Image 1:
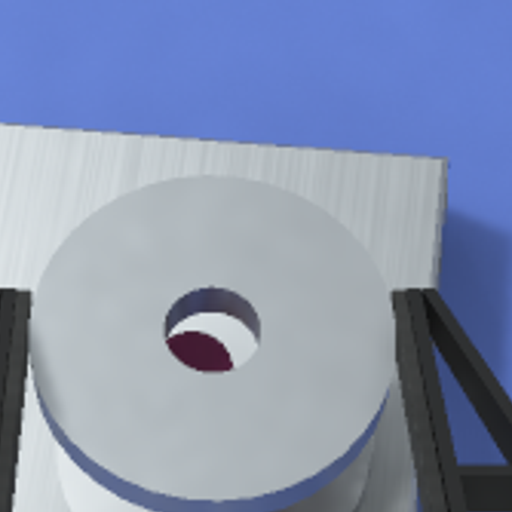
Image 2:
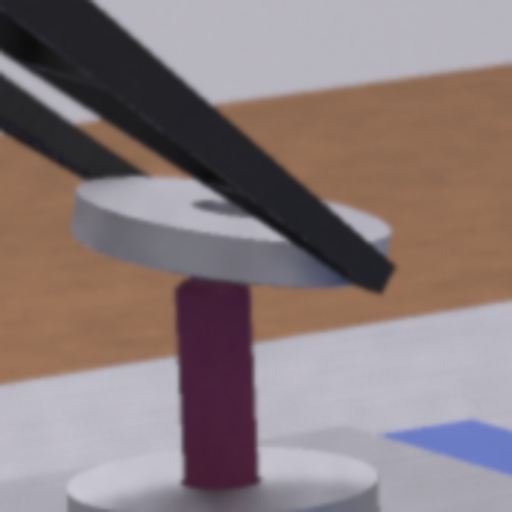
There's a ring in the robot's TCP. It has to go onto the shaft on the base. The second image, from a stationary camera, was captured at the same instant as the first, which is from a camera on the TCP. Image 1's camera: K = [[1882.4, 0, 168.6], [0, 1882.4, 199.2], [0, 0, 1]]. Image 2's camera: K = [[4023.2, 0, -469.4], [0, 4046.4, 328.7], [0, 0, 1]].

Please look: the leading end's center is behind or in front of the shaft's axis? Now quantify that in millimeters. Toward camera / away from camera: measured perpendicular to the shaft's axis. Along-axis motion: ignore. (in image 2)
In front, 2.0 mm

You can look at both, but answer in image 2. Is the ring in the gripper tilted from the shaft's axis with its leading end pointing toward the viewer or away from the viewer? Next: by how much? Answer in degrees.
Away, 1°

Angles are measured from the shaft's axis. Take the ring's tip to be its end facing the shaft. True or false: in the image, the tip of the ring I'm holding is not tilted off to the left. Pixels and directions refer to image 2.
False

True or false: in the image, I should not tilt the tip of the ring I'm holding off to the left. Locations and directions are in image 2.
True
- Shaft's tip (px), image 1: (189, 368)
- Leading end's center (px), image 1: (211, 353)
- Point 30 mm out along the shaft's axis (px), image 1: (153, 261)
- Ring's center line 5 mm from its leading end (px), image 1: (212, 331)
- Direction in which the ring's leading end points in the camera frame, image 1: [0.00, 0.53, 0.85]
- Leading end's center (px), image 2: (226, 253)
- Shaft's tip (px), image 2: (211, 279)
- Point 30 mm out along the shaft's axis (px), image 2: (200, 33)
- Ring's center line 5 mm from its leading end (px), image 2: (232, 212)
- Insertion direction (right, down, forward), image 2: [0.08, 0.98, 0.18]
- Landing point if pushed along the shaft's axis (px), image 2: (227, 281)
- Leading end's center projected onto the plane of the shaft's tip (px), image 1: (214, 365)

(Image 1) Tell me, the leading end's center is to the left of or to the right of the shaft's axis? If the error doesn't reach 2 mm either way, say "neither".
Right

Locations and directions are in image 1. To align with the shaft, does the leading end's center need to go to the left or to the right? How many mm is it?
Left, 2.7 mm
